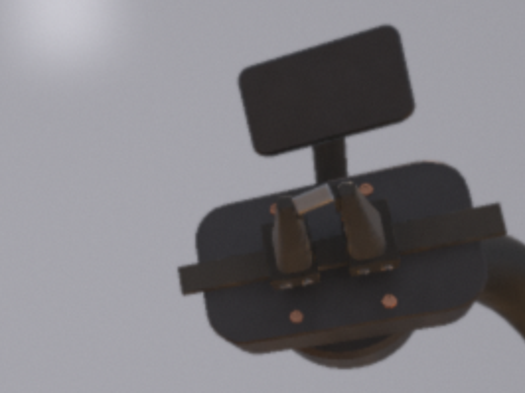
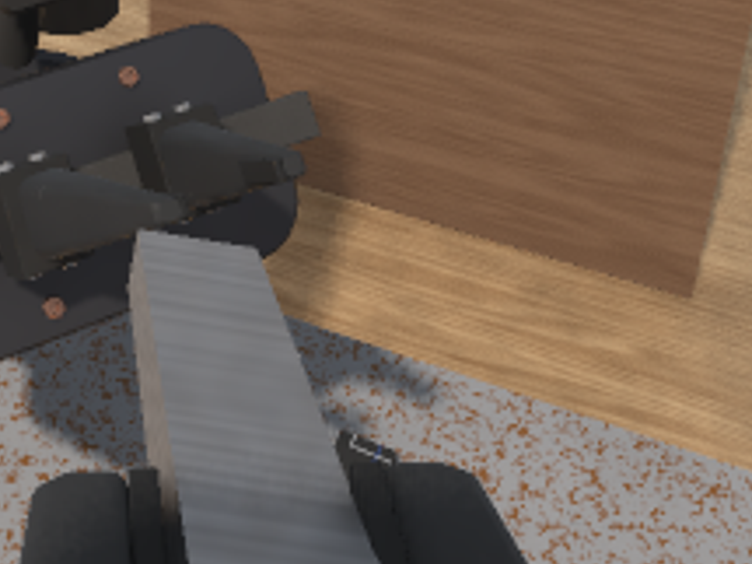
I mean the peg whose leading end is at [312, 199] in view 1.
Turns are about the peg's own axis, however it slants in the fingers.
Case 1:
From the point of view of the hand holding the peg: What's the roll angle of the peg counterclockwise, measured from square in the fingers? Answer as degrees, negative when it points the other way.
-11
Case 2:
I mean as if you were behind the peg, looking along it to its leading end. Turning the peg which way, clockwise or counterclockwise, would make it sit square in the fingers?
Counterclockwise
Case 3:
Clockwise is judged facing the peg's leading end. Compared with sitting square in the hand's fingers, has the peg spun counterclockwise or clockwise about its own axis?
Counterclockwise
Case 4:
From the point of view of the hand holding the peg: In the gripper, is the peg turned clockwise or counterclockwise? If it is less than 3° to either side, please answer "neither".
Clockwise
